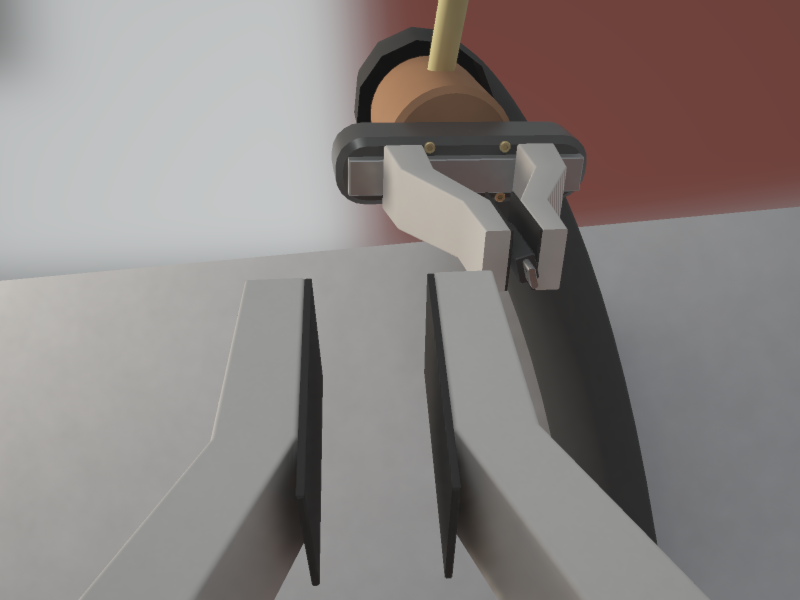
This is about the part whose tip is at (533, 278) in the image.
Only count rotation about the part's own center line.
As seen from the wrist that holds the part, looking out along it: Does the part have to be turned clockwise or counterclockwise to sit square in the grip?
counterclockwise

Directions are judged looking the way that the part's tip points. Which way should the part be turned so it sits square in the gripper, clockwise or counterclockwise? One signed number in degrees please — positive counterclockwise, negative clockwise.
+17

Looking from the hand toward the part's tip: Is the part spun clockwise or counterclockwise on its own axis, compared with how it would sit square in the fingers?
clockwise
